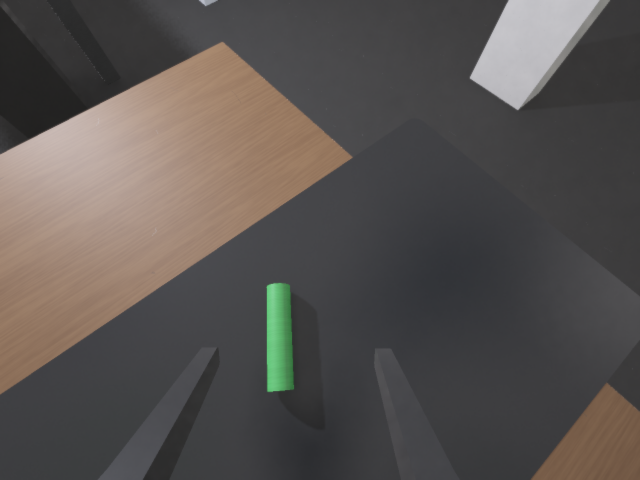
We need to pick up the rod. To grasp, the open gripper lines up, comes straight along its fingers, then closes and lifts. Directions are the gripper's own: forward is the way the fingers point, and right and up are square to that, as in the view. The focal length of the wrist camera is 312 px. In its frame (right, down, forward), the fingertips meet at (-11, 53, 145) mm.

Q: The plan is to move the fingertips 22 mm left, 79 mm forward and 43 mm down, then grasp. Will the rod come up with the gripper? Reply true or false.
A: true

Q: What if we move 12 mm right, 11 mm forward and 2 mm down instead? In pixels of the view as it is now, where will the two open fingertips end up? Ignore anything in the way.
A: (250, 344) and (394, 344)

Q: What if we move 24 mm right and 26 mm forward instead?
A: (279, 325) and (411, 326)

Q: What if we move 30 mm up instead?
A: (213, 296) and (378, 297)

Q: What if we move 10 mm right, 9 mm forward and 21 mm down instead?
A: (248, 379) and (389, 379)

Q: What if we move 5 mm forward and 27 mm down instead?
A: (226, 394) and (370, 395)

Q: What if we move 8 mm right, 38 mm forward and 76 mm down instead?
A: (259, 419) and (370, 419)

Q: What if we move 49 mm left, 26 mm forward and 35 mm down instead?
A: (153, 377) and (278, 377)

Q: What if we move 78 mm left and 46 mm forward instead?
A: (112, 306) and (232, 307)
